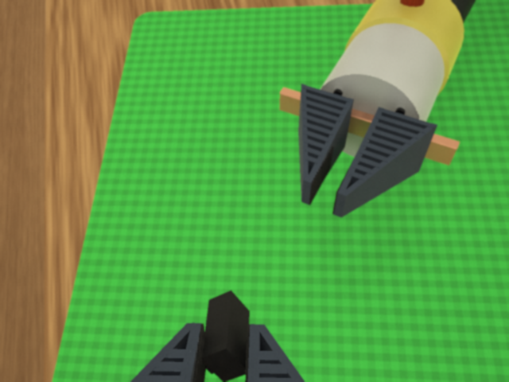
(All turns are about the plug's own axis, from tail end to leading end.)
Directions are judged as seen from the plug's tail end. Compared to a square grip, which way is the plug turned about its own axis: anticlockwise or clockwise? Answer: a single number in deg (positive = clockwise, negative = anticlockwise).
-32
